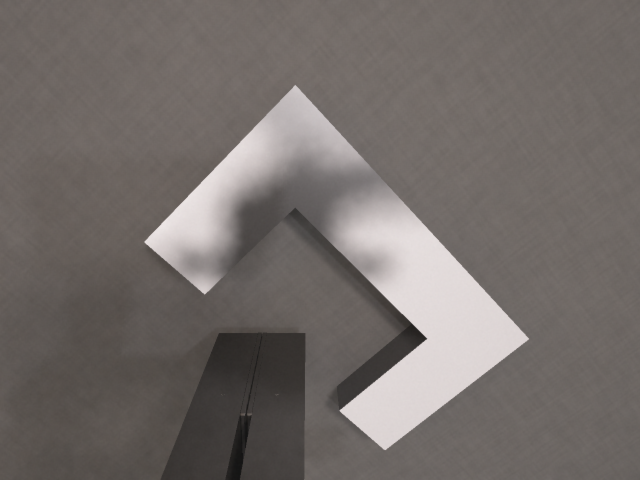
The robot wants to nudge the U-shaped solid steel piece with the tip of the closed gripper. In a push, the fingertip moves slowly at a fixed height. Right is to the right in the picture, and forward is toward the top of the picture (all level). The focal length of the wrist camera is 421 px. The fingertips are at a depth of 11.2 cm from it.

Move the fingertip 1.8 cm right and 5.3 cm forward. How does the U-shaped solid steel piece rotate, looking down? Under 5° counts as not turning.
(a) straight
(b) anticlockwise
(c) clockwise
c

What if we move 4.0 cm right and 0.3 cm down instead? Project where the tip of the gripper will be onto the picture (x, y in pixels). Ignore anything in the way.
(410, 358)

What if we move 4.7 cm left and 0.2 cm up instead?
(78, 375)
